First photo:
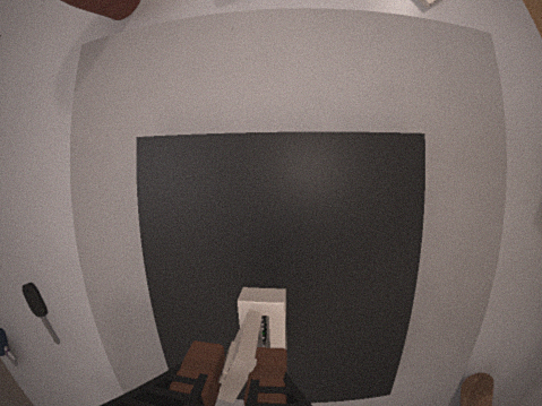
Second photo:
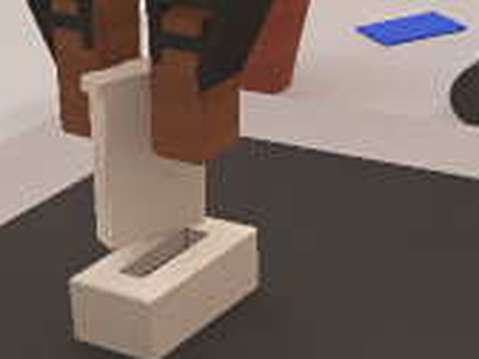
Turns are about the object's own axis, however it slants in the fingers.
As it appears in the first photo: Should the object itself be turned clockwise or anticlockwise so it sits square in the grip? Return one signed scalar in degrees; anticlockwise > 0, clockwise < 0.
23
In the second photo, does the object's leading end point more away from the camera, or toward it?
away
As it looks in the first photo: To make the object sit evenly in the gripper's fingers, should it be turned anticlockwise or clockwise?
anticlockwise
